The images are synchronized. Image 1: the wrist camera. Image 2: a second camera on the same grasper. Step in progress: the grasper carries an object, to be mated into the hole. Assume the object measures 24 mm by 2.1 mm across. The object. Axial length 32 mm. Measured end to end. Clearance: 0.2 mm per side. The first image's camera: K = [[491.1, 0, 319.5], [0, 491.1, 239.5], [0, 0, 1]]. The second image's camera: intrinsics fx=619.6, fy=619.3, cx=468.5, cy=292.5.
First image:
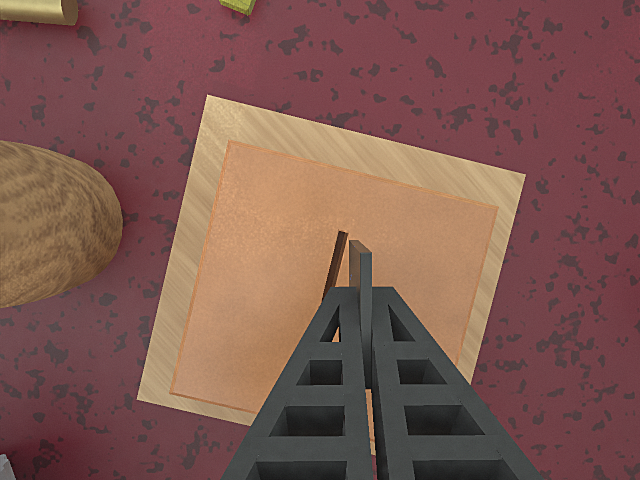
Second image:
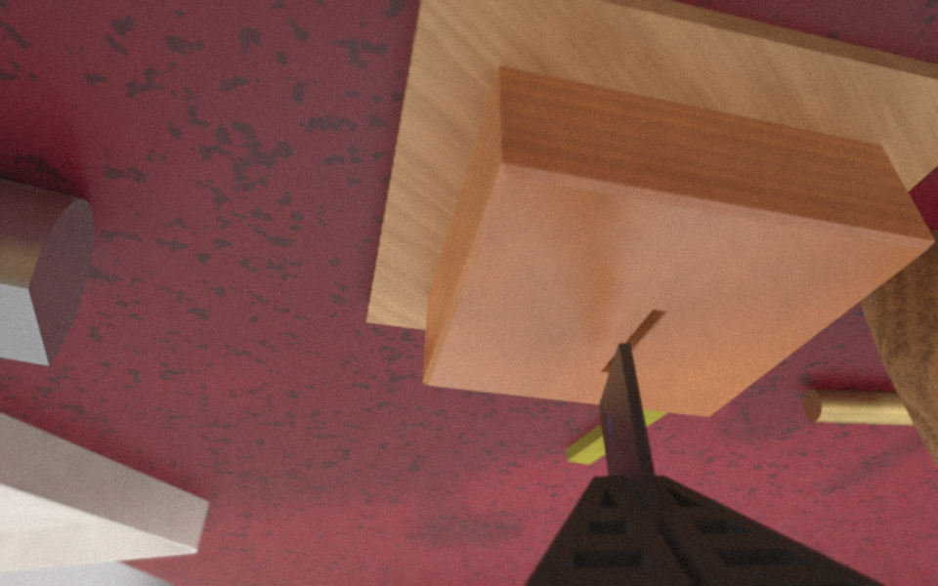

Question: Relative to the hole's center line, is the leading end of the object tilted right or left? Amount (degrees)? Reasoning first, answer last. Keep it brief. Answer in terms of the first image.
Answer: Leading end at (353, 290)
30 mm back along its center line: (365, 319)
If it were straight, that would be at (367, 316)
The difference has a component of 2.3 px left
At about 5.65 px/mm, that's 2.3 / 5.65 = 0.4 mm
Its rear end leans asin(0.4 / 30) = 1° that way, so its leading end points right
Answer: 1° right
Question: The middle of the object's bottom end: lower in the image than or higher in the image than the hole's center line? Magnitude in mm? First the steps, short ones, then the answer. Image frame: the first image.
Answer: Leading end at (353, 290), hole at (332, 278)
Gap along the axis ≈ 7.8 mm
Pushed straight in, it lands at (350, 285)
Its miss has a component of 6.8 px toward the bottom of the picture
Scale that way ≈ 3.92 px/mm
Offset = 6.8 / 3.92 = 1.7 mm
Answer: 1.7 mm lower
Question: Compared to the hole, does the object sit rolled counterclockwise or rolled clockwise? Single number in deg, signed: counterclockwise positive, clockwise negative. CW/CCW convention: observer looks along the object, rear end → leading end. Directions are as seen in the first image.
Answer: +14
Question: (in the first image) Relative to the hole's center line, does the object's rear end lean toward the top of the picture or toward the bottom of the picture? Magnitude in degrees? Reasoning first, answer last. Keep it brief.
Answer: Leading end at (353, 290)
30 mm back along its center line: (365, 319)
If it were straight, that would be at (367, 316)
The difference has a component of 3.0 px toward the bottom of the picture
At about 5.61 px/mm, that's 3.0 / 5.61 = 0.5 mm
Its rear end leans asin(0.5 / 30) = 1° that way, so its leading end points toward the top of the picture
Answer: 1° down
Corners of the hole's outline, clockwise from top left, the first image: (338, 230), (348, 233), (325, 326), (315, 324)
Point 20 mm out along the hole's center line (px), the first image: (335, 290)
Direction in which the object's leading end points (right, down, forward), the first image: [0.00, -0.07, 1.00]
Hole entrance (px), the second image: (631, 344)
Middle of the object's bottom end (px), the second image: (613, 376)
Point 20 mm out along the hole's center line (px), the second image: (646, 441)
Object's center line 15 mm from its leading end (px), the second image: (625, 452)
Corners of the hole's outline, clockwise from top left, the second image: (653, 310), (666, 312), (611, 374), (600, 372)
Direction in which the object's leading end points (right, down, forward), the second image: [0.00, -0.80, 0.60]
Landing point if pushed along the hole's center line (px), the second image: (608, 340)
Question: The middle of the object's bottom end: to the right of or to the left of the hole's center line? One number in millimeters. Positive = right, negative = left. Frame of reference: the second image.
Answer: -4.2
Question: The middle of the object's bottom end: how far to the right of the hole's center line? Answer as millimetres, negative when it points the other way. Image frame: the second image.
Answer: -4.2
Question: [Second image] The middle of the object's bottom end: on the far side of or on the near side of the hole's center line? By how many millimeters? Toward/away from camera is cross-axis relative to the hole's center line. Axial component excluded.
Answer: 2.9 mm to the near side
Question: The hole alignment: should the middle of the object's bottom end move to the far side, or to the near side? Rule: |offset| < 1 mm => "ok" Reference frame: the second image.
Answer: Far side
